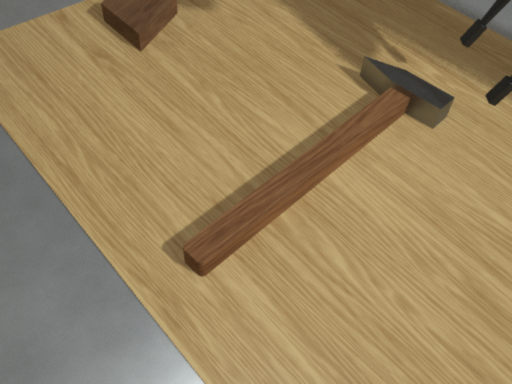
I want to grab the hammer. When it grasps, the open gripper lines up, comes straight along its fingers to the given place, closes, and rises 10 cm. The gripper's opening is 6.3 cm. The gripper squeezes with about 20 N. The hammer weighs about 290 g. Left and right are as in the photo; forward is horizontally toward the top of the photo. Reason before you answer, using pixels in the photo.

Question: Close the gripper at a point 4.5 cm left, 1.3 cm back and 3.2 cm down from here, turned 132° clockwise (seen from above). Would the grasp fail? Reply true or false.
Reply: Open fingertips: [379, 91] and [446, 127]
Their height above the table: 1.1 cm
Way in: clear.
The fingers overlap it by 0.7 cm from their tips.
Width at the pads: 4.7 cm
Once gripped, the pads press on it about 5° from head-on.
Weight: about 290 g
Center of mass: [395, 104]
The pads can hold that.
Answer: false
